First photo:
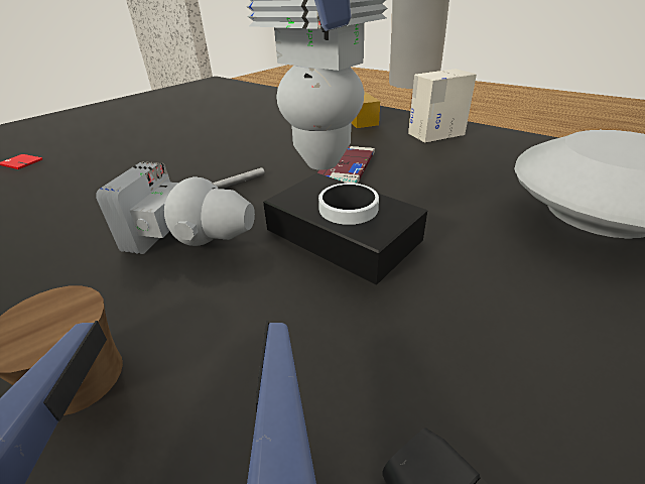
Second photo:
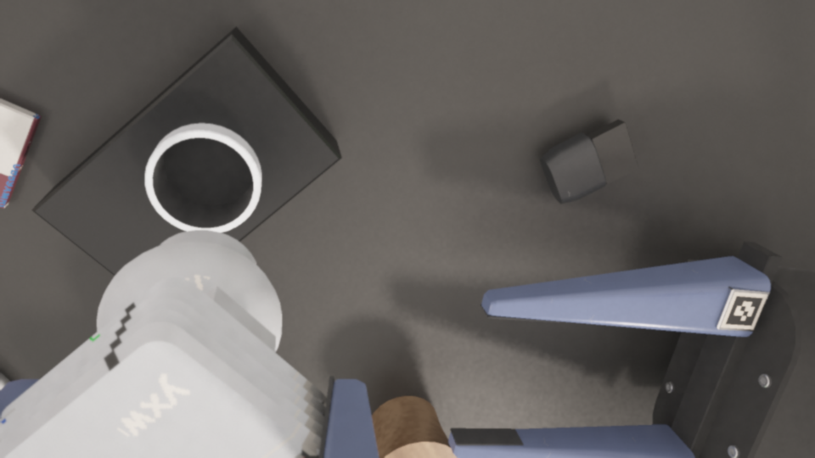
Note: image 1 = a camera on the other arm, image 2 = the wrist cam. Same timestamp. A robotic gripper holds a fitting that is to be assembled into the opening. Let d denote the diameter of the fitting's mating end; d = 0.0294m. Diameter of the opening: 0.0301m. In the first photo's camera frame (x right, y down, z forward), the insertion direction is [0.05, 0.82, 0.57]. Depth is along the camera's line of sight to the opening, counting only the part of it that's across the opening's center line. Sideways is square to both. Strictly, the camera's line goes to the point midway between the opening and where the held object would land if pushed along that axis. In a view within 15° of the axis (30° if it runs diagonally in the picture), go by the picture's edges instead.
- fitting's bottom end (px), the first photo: [322, 163]
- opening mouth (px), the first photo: [348, 196]
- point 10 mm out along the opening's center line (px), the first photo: [348, 180]
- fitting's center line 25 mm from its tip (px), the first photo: [321, 116]
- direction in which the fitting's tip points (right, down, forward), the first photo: [0.05, 0.82, 0.57]
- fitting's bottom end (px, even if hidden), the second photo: [208, 259]
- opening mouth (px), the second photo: [203, 184]
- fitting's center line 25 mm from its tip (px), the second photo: [197, 304]
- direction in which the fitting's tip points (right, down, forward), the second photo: [-0.19, -0.41, 0.89]
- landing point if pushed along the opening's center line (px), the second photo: [215, 227]
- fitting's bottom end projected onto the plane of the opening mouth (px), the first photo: [324, 201]
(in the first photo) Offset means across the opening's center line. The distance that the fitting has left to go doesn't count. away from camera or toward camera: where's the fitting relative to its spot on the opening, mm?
toward camera, 5.1 mm
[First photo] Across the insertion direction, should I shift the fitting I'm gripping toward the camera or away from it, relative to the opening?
I should shift it away from the camera.
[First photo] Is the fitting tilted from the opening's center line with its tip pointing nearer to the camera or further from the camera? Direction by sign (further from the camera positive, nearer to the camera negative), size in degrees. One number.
0
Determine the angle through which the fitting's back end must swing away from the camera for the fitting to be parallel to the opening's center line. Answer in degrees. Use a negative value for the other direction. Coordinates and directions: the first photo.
0
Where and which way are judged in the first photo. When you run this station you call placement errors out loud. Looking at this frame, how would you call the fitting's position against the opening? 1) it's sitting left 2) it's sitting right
1
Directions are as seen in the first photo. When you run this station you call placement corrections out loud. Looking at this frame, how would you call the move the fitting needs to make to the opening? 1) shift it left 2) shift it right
2
